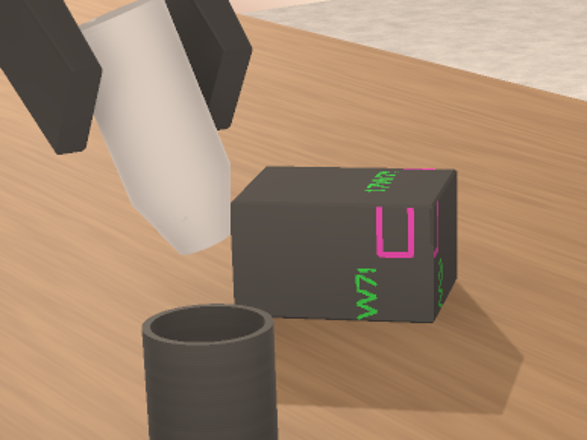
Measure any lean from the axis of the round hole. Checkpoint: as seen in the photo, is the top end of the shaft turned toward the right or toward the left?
left

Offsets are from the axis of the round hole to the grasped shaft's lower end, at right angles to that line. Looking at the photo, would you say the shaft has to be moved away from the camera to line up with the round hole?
No

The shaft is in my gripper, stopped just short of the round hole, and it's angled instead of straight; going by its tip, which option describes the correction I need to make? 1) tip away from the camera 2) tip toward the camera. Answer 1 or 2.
1
